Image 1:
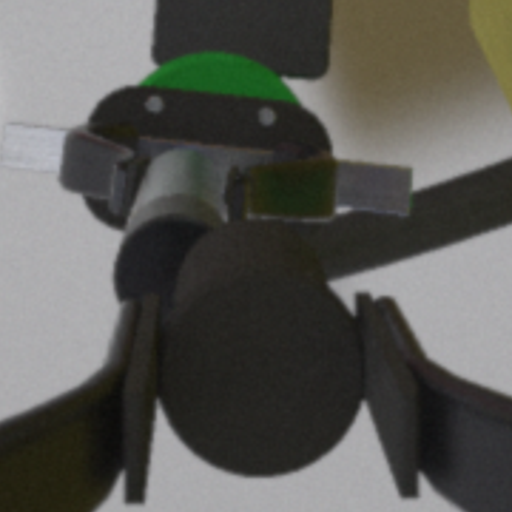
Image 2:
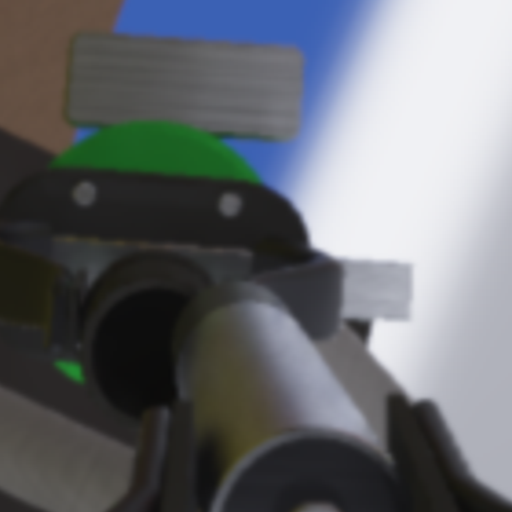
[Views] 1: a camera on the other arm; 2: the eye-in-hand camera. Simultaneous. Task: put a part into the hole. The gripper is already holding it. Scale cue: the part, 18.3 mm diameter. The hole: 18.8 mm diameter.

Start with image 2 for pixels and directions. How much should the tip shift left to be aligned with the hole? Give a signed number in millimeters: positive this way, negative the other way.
11.6
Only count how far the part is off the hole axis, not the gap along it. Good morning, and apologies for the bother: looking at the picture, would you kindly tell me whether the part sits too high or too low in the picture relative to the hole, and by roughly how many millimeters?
Too high, by 1.4 mm
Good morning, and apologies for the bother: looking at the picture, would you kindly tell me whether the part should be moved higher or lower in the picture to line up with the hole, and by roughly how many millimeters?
Lower, by 1.4 mm
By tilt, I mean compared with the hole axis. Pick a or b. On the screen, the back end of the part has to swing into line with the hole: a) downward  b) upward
b
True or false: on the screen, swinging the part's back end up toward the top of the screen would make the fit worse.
False
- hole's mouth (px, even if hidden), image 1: (251, 292)
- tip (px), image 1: (174, 276)
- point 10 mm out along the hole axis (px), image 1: (248, 268)
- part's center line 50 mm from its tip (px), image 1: (180, 203)
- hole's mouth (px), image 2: (155, 354)
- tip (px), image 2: (235, 344)
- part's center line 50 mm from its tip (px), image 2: (286, 471)
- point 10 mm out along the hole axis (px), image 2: (156, 368)
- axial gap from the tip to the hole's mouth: 0.7 mm
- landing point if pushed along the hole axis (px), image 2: (234, 343)
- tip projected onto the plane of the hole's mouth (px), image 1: (174, 278)
